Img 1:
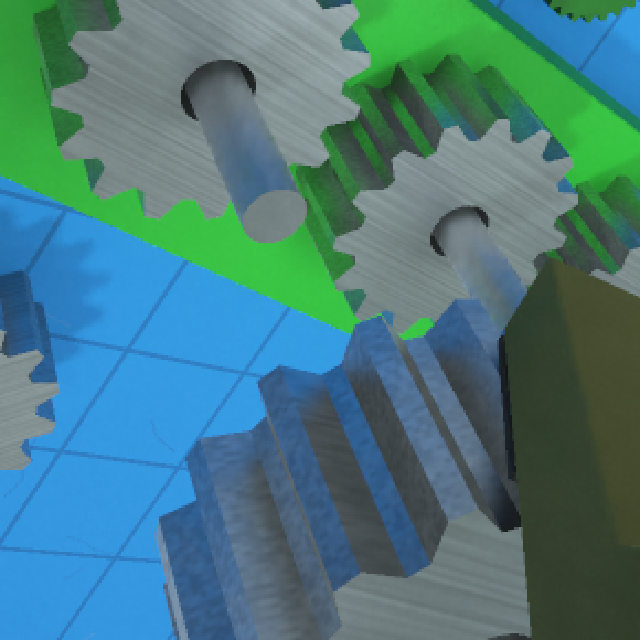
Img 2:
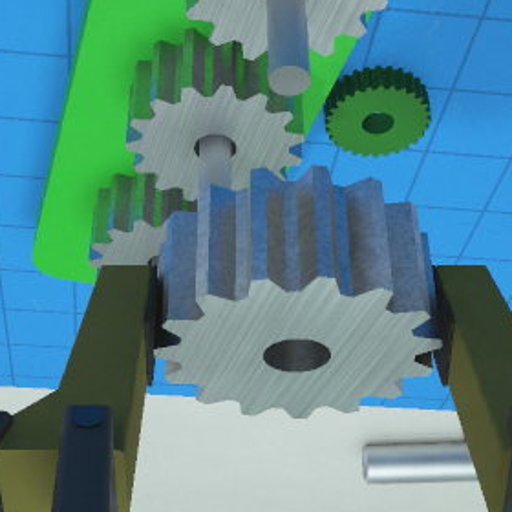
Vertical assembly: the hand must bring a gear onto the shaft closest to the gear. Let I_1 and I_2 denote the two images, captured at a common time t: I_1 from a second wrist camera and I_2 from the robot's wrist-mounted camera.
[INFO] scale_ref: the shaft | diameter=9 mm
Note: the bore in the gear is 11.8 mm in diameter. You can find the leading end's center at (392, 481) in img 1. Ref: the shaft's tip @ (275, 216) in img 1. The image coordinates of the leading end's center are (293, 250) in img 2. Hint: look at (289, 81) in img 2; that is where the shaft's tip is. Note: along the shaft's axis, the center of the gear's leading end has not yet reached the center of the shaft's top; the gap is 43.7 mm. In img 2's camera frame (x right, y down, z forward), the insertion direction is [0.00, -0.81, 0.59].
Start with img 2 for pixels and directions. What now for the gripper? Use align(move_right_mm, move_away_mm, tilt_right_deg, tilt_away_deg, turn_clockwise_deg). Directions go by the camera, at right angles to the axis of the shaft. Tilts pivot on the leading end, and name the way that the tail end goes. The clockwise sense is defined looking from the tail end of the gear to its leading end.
align(0.7, -0.3, 0, 0, 0)
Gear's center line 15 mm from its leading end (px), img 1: (448, 607)
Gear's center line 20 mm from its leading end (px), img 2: (296, 344)
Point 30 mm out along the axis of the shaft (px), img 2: (294, 191)
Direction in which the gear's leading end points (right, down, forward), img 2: [0.00, -0.81, 0.59]
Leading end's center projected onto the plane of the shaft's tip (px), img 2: (286, 82)
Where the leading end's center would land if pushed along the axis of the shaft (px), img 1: (275, 221)
